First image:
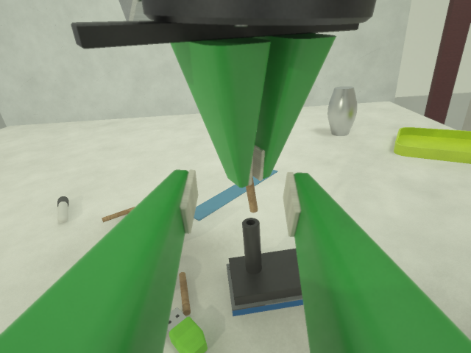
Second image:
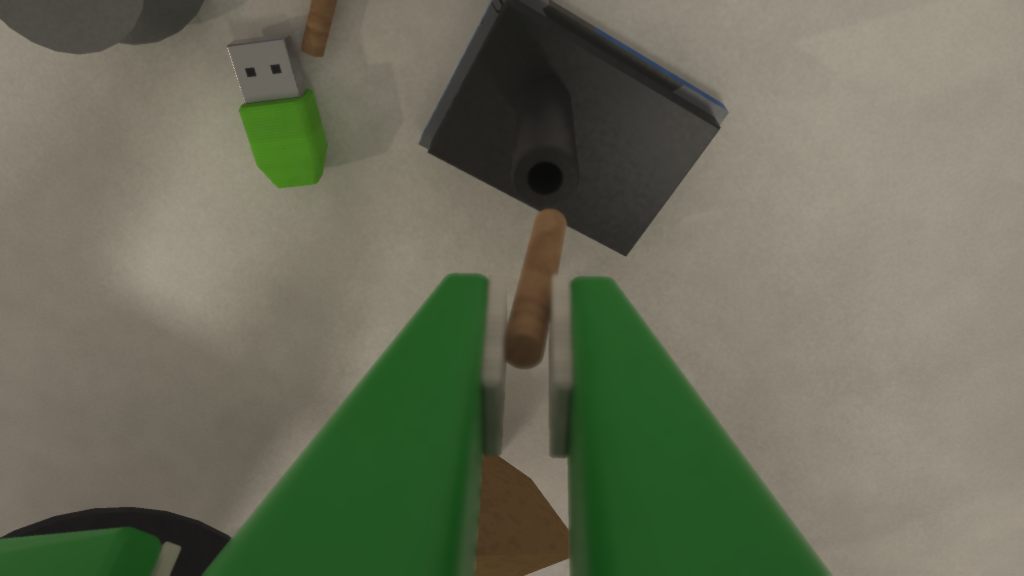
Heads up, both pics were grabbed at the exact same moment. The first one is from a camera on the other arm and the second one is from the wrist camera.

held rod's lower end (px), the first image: [254, 210]
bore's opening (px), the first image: [250, 222]
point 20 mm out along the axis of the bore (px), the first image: [248, 193]
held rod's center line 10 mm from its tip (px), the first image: [251, 195]
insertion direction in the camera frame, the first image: [0.08, 0.90, 0.43]
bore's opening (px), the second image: [545, 178]
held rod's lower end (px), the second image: [550, 223]
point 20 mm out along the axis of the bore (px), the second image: [545, 238]
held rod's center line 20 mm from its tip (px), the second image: [535, 294]
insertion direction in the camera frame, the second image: [0.03, -0.52, 0.85]
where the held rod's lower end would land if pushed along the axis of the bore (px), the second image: [549, 195]
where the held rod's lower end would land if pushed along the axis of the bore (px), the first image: [254, 224]
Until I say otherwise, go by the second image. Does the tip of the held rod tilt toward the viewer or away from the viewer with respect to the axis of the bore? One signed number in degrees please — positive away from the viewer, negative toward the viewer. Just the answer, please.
1
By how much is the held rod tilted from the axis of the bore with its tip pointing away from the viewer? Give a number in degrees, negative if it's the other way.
1
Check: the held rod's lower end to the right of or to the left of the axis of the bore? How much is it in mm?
0.7 mm right
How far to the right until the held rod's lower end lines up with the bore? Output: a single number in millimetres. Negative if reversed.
-0.7
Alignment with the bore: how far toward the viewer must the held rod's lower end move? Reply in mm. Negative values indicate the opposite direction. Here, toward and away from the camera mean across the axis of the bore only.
2.9
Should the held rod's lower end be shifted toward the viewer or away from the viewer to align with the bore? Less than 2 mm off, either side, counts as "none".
toward
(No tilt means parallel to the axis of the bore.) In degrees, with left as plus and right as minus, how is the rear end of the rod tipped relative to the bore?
+6°
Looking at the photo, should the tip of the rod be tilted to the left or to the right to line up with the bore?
To the left.
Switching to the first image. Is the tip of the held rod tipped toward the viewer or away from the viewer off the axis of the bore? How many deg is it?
3 deg away
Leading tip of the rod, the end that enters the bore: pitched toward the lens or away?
Away
